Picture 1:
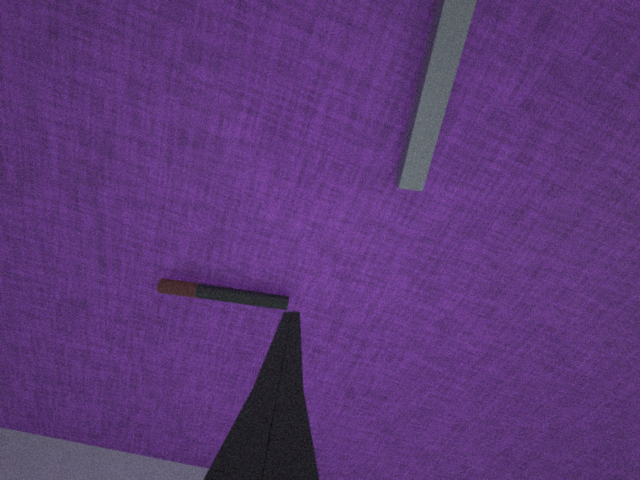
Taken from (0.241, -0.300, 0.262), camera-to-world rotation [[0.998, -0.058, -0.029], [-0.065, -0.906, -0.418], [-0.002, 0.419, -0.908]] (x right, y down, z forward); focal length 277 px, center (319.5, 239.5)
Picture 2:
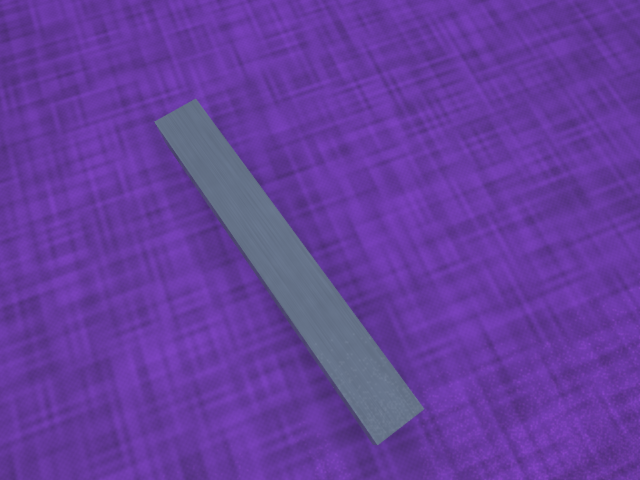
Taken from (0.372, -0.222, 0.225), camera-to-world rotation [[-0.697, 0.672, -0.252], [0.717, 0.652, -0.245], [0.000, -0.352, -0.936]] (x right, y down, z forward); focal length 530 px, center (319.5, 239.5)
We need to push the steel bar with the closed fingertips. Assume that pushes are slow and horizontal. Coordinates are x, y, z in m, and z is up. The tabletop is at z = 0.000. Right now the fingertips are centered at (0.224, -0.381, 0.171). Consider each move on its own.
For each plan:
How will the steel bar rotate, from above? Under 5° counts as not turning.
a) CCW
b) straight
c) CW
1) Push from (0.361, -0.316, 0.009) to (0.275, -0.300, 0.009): c
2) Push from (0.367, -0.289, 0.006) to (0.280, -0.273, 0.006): a
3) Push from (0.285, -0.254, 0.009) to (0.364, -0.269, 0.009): c
